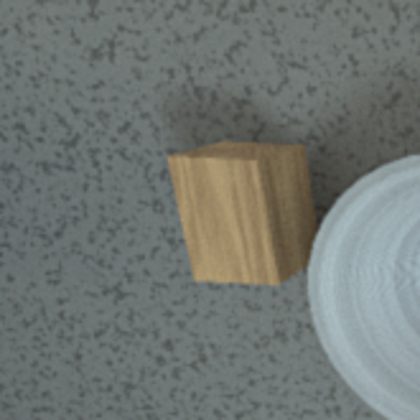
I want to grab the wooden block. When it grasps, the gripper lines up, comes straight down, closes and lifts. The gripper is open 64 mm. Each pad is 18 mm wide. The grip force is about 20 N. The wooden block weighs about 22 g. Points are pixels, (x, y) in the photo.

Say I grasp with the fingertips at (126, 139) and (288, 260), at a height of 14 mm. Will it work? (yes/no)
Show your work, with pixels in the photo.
Way in: a finger hits the wooden block at (276, 284).
Answer: no
